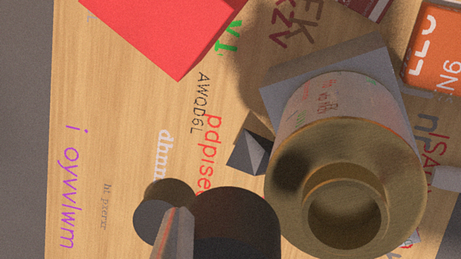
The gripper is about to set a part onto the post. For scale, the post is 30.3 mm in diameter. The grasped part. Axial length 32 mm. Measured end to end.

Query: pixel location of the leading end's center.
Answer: [229, 231]
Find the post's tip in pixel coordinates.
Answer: [344, 218]
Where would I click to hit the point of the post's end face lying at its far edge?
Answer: [336, 254]
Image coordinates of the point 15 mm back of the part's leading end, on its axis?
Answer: [225, 256]
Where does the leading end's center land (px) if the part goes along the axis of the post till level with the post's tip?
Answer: [235, 214]
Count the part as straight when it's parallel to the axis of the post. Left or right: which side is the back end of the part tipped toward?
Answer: Right
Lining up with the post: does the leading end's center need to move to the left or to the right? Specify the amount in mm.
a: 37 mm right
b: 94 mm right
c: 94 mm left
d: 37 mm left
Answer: a
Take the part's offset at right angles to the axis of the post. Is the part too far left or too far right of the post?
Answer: left
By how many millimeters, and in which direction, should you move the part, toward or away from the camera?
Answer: 6 mm toward the camera
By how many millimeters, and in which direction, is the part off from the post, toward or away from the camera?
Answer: 6 mm away from the camera
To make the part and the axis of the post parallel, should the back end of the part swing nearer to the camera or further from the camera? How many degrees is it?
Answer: further, 1°
